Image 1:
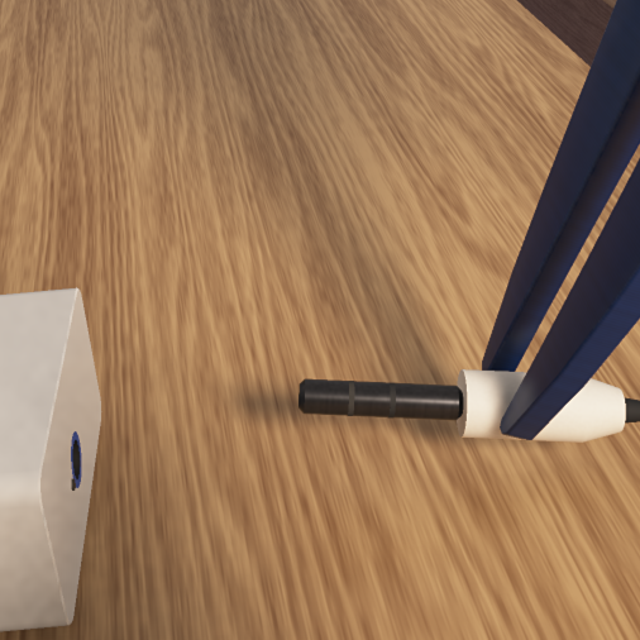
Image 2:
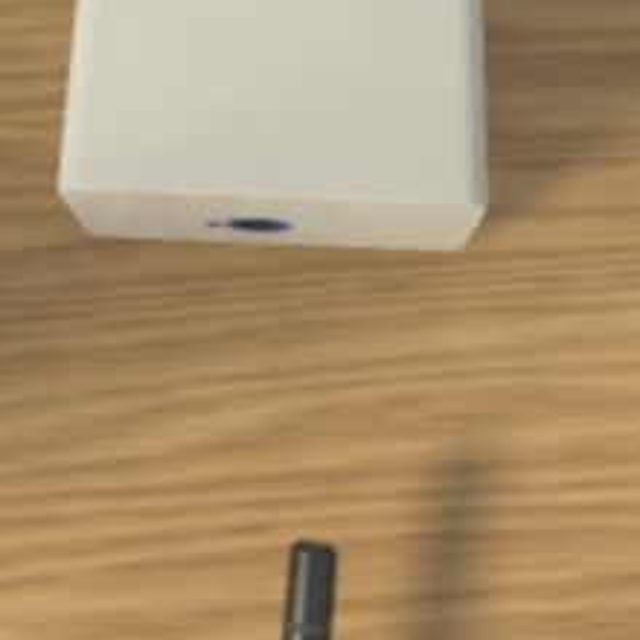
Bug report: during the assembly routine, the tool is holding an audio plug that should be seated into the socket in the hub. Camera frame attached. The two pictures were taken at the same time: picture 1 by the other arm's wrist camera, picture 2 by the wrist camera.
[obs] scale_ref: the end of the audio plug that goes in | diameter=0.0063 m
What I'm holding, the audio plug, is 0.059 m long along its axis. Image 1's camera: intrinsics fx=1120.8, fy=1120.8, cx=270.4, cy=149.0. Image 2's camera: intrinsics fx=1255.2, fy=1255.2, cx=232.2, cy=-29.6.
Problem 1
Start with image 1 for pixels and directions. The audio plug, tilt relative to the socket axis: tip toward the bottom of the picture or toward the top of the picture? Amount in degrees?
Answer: 8 degrees up
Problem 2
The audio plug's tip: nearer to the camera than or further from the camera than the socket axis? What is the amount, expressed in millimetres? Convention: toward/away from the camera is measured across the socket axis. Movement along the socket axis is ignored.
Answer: 5.3 mm further
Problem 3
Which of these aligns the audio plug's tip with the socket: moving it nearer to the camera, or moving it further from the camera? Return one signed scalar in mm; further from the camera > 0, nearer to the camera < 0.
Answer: -5.3
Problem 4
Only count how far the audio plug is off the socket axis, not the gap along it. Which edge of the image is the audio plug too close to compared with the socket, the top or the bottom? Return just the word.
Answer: top
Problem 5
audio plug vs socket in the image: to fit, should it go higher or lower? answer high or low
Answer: low
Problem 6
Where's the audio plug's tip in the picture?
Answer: (299, 396)
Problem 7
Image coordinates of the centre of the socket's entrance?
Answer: (76, 459)
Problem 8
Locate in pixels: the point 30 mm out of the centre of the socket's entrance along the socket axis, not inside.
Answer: (243, 444)
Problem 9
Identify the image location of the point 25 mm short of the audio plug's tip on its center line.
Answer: (434, 401)
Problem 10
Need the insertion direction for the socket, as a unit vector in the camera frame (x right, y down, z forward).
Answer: [-1.00, 0.09, 0.00]
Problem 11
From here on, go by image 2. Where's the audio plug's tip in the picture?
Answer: (314, 541)
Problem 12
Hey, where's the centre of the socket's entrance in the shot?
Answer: (258, 224)
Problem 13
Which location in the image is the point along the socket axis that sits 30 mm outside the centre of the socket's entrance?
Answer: (248, 450)
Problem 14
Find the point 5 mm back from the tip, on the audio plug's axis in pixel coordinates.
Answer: (311, 584)
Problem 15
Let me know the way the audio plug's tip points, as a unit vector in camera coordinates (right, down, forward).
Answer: [0.11, -0.95, 0.28]
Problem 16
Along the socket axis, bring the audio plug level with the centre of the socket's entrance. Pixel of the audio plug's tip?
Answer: (321, 223)
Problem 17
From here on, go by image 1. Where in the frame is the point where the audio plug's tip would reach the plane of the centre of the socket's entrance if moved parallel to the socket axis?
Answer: (79, 416)
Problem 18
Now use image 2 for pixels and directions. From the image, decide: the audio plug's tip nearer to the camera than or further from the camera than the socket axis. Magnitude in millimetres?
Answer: 2.5 mm nearer
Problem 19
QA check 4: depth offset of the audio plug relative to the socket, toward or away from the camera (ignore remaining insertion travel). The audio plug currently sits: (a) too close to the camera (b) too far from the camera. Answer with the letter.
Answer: a
